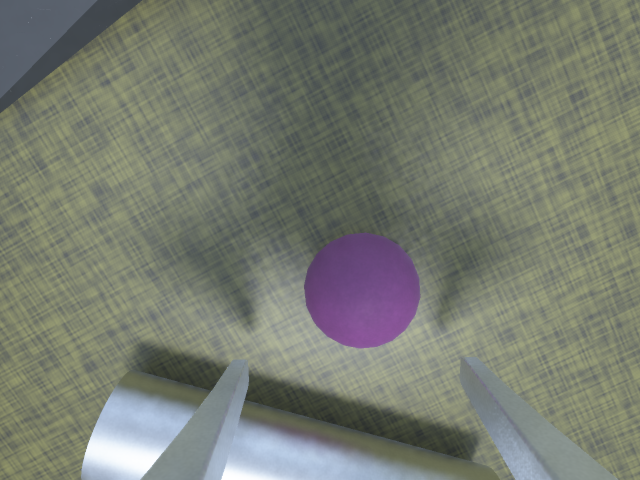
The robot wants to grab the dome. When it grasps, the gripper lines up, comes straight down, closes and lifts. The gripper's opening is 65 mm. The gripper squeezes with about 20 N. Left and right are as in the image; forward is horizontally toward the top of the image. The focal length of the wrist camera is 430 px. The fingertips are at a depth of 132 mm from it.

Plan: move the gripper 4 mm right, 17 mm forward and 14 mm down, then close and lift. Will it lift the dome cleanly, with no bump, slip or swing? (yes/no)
no

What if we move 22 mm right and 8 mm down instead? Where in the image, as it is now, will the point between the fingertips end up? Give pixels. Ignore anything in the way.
(418, 356)

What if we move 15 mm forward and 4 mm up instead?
(356, 330)
